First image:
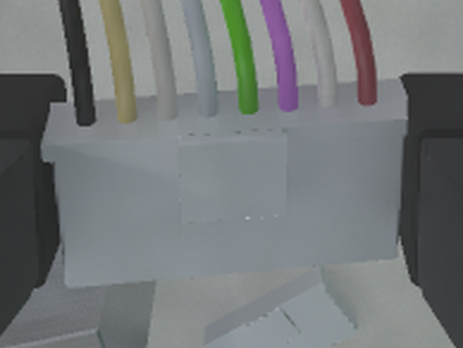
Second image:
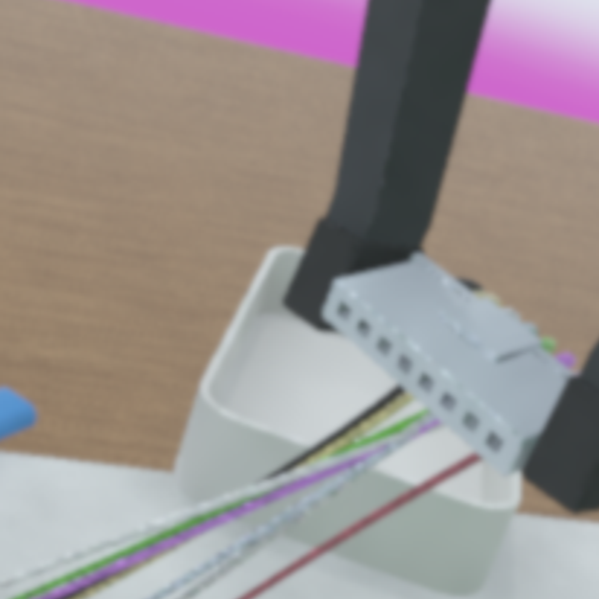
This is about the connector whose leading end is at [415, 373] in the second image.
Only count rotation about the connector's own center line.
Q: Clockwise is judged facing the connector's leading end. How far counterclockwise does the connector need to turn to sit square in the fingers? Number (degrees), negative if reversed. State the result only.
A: 6.7

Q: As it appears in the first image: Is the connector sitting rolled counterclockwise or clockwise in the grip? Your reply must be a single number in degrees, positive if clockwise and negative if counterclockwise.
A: -6.7

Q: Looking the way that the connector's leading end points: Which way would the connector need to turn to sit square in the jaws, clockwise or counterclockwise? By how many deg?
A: Clockwise, 6.7°

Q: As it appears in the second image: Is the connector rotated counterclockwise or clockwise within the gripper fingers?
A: Clockwise
